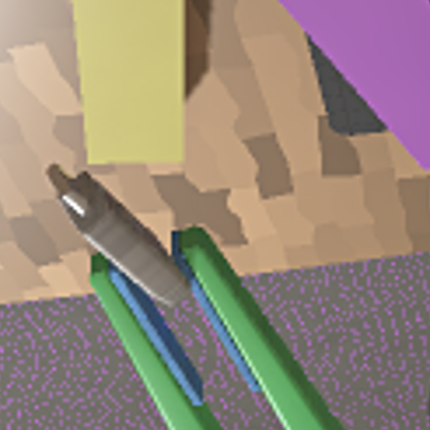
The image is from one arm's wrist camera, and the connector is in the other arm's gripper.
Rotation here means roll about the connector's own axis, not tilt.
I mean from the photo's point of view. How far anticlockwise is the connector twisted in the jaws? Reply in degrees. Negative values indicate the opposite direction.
25.9
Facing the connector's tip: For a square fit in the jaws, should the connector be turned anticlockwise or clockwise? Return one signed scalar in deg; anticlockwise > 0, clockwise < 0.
-25.9
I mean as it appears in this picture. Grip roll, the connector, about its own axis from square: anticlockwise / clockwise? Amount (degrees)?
anticlockwise, 25.9 degrees
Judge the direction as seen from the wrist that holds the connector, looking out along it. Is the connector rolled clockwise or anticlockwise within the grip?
clockwise
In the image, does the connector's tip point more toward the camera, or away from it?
toward
